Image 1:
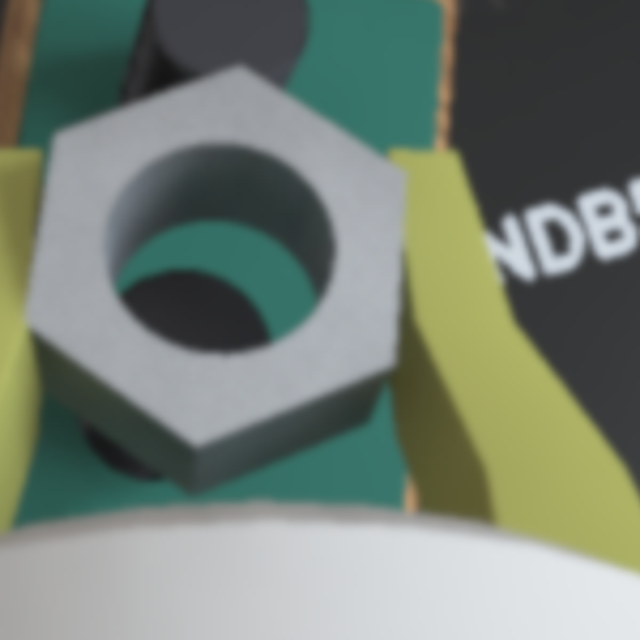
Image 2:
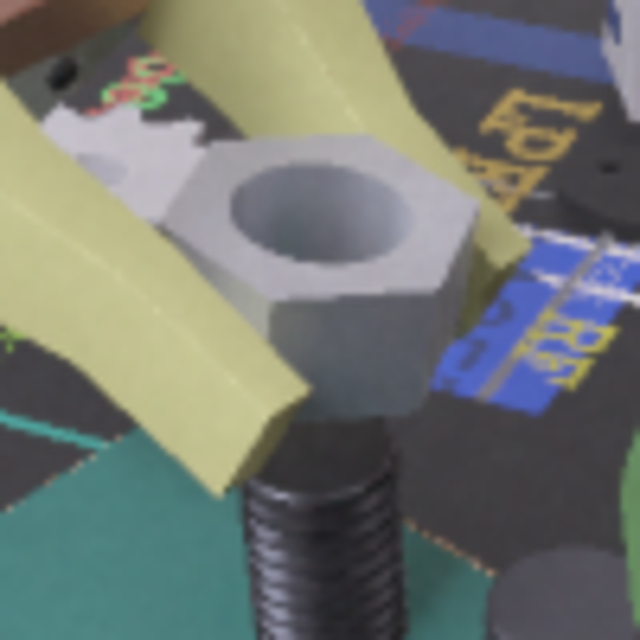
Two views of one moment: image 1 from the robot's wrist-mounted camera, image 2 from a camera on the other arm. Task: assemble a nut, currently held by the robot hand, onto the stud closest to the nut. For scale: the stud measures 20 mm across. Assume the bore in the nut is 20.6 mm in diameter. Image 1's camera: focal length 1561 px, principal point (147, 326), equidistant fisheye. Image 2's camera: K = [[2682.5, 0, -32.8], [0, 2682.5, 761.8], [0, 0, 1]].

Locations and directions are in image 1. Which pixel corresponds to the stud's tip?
(187, 352)

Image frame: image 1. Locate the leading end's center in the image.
(213, 316)

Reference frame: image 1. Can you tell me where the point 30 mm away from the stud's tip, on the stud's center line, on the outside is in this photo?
(237, 277)

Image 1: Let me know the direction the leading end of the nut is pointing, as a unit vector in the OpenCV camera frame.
[0.01, 0.36, 0.93]

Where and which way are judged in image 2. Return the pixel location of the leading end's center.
(304, 338)

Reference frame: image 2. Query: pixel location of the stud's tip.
(315, 447)

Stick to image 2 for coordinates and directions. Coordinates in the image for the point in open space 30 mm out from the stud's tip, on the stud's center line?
(297, 239)

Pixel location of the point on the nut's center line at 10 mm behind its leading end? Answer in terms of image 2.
(313, 265)

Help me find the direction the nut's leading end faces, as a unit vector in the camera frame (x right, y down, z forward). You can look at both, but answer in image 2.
[-0.02, 0.71, 0.70]

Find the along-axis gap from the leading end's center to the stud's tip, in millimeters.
16

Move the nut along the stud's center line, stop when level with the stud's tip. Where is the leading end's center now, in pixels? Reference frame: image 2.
(314, 447)

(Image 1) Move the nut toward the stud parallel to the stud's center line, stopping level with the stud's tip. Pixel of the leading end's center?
(188, 354)

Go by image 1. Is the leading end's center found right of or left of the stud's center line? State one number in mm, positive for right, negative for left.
0

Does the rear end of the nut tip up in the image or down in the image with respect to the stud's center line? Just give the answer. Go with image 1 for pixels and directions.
Up

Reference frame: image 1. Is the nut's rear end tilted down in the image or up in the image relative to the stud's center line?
Up
